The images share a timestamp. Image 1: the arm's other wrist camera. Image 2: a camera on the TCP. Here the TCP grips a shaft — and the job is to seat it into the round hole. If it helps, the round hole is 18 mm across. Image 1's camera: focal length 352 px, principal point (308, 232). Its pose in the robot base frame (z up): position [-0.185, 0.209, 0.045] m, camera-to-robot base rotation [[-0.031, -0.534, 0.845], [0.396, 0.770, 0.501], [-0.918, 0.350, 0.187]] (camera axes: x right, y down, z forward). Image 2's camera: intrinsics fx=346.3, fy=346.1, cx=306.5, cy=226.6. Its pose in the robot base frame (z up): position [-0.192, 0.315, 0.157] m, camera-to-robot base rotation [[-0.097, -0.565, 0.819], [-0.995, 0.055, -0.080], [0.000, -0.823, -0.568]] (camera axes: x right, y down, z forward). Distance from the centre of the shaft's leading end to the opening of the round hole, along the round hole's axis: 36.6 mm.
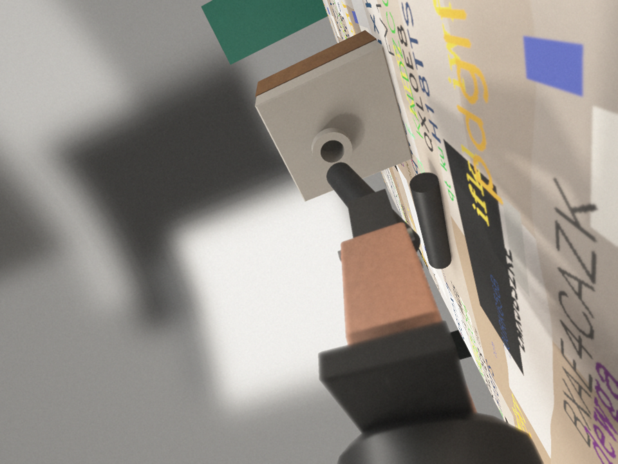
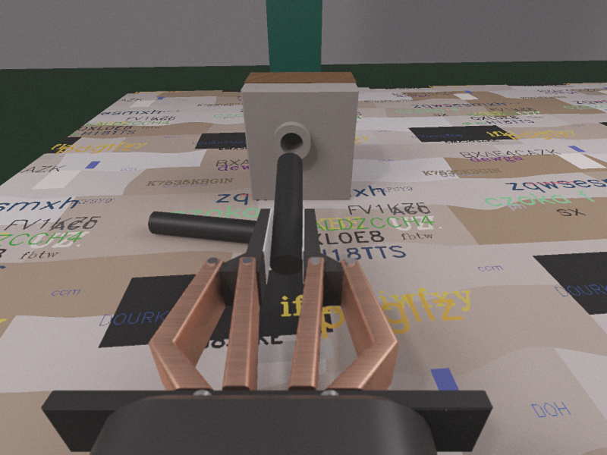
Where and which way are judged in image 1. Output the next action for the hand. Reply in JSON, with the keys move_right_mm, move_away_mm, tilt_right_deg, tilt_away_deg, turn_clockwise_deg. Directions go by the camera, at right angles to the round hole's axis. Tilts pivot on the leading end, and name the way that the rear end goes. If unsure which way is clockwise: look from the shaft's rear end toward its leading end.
{"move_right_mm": 0.0, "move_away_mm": 0.0, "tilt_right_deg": -12, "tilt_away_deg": 2, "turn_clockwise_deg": 0}
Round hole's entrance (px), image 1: (332, 151)
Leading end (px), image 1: (339, 174)
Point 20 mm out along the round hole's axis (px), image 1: (335, 163)
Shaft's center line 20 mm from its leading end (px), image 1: (349, 187)
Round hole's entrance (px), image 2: (291, 143)
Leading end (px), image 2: (289, 163)
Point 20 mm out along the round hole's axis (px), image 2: (290, 153)
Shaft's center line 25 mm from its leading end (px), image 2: (289, 186)
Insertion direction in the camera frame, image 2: [0.00, -0.57, 0.82]
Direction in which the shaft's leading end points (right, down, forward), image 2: [-0.01, -0.73, 0.68]
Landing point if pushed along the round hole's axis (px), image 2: (291, 143)
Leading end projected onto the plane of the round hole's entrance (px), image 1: (332, 151)
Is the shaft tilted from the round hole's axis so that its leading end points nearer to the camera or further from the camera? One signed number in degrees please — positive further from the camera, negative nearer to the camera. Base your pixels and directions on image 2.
-12
